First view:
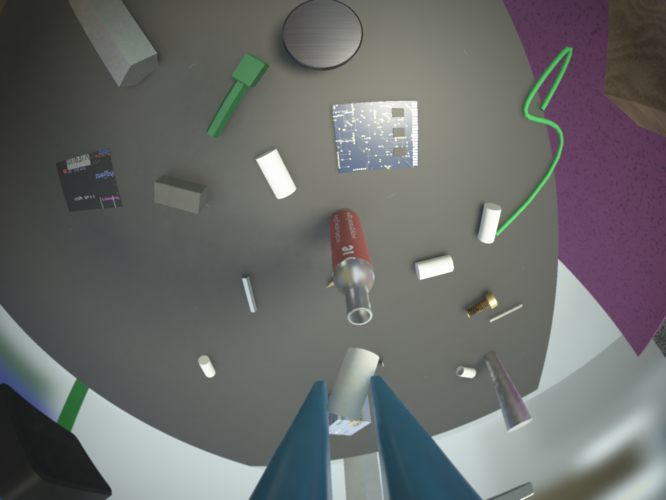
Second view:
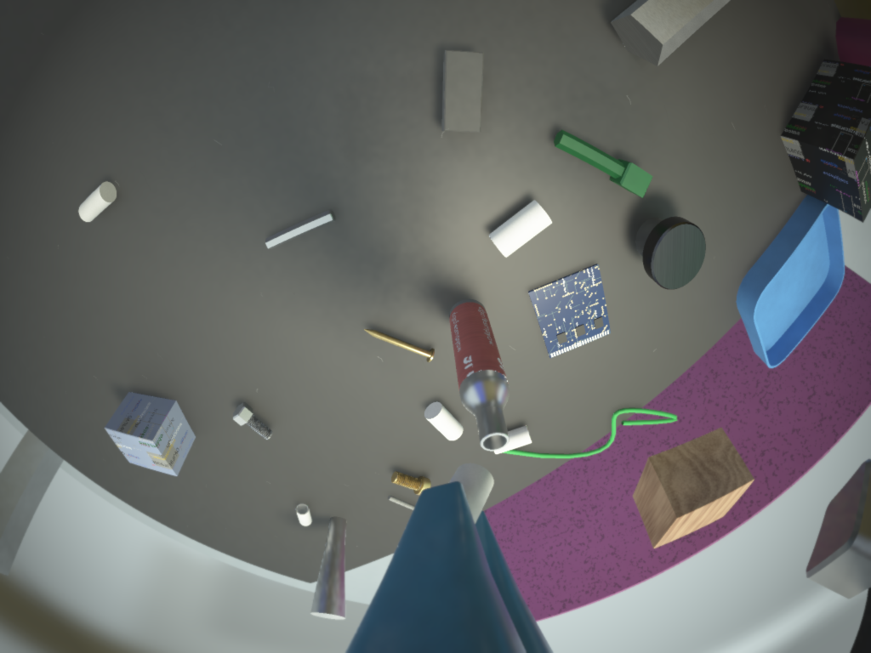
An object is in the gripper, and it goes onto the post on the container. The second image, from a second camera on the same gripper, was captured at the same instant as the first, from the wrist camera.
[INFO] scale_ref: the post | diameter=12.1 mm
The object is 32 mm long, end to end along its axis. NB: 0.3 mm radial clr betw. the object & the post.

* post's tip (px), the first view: (360, 317)
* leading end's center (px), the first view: (363, 353)
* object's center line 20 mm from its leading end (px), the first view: (349, 392)
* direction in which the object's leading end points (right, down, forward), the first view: [0.34, -0.77, 0.54]
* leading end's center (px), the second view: (474, 478)
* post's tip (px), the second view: (495, 442)
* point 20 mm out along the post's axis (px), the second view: (503, 483)
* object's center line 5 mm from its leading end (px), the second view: (470, 486)
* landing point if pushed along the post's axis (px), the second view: (470, 449)
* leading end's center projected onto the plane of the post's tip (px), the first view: (360, 330)
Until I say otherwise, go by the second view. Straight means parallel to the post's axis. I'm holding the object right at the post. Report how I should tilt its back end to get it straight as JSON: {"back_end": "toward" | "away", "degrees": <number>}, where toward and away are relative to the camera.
{"back_end": "away", "degrees": 21}
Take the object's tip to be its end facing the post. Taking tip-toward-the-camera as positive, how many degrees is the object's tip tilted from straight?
-21 degrees
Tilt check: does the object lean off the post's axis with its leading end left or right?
right
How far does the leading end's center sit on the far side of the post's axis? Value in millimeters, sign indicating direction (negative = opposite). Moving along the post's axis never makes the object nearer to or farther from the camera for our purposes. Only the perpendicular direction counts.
2.1
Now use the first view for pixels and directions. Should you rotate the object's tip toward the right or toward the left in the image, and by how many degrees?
Toward the left, 25°
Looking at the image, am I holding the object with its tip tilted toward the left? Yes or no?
No
